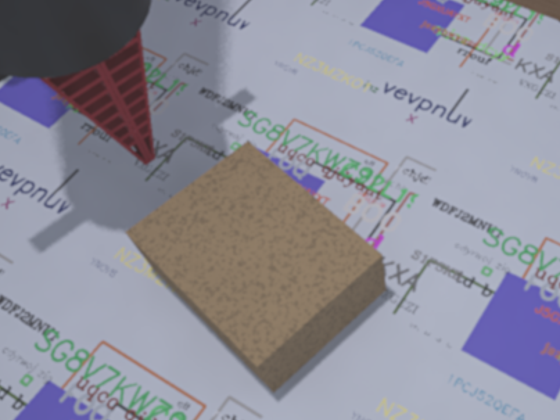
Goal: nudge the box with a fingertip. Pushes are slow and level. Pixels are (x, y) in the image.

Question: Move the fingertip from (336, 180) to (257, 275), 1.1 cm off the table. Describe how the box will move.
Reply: It slides along with almost no turn.
